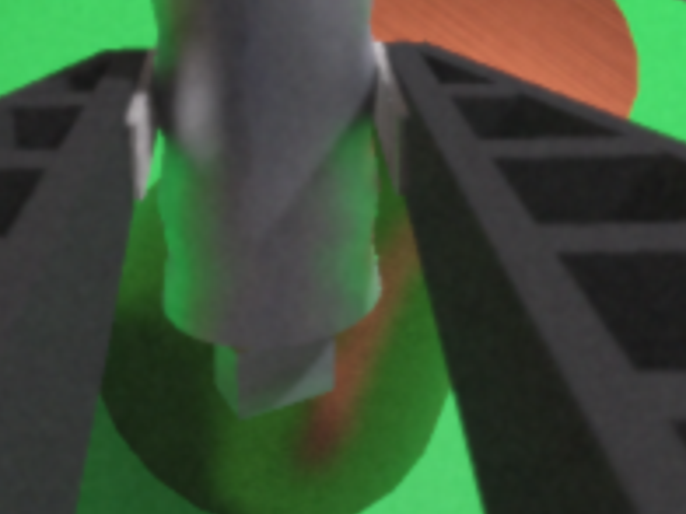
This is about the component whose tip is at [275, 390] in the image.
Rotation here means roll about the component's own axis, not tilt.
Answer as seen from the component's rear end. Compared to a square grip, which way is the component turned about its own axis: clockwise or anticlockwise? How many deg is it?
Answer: Anticlockwise, 26 deg
